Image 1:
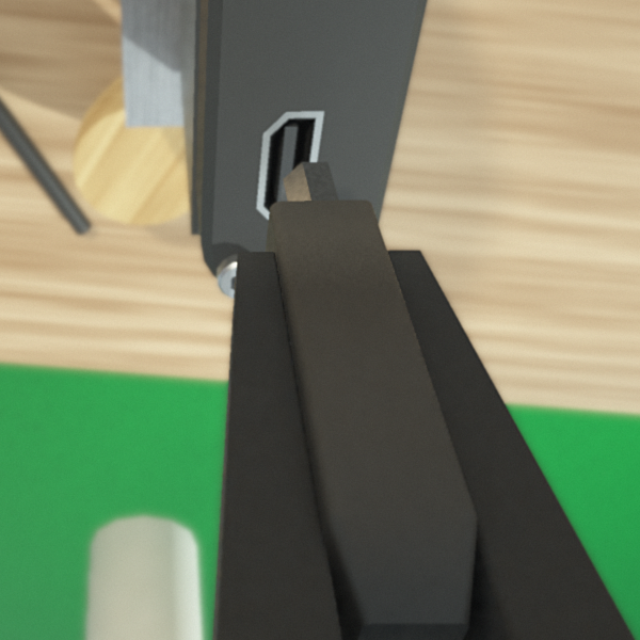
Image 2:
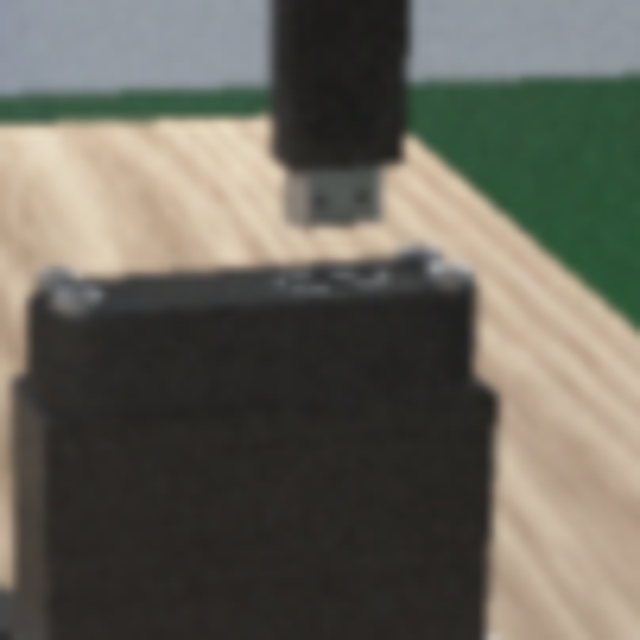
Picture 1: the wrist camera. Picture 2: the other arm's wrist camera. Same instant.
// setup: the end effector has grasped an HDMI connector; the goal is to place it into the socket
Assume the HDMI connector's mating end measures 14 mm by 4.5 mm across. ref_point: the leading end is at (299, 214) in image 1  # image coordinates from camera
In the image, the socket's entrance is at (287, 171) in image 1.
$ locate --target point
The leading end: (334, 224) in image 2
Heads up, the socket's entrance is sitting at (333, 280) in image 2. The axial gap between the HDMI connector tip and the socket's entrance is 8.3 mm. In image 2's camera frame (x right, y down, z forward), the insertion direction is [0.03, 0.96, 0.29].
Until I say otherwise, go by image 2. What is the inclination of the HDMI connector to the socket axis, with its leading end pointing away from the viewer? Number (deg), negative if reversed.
0

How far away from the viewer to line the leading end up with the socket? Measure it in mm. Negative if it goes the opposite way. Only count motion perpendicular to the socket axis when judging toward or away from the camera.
-0.2
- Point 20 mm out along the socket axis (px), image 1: (312, 284)
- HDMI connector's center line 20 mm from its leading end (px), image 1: (327, 343)
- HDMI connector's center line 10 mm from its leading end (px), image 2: (336, 156)
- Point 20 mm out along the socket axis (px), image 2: (337, 145)
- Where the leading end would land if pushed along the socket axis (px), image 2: (332, 280)
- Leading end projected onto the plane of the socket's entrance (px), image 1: (289, 171)
